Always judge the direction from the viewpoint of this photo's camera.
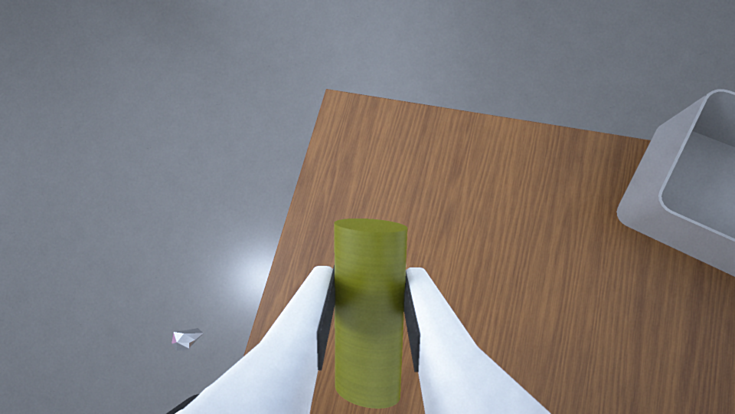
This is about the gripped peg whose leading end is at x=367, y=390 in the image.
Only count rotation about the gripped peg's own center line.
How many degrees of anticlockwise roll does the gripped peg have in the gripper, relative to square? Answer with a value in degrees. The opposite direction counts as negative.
-19
